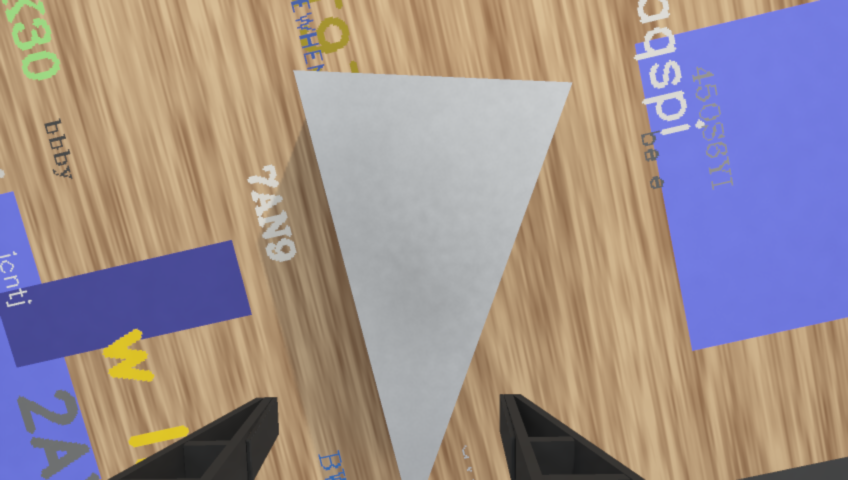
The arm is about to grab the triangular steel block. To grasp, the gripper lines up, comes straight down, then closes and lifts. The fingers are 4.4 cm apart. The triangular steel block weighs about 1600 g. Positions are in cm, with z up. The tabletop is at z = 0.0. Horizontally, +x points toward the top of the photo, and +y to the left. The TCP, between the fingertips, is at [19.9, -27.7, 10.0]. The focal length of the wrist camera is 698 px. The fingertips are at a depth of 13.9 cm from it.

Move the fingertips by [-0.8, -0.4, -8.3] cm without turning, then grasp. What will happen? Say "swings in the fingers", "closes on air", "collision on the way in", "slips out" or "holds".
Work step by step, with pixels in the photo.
Open fingertips: [350, 340] and [488, 338]
Their height above the table: 1.7 cm
Way in: clear.
The fingers overlap it by 2.5 cm from their tips.
Width at the pads: 3.0 cm
Once gripped, the pads press on it about 15° from head-on.
Weight: about 1600 g
Center of mass: [426, 225], 3.7 cm horizontally from the middle of where it's gripped
That's more twist than the pads can resist.
Answer: swings in the fingers
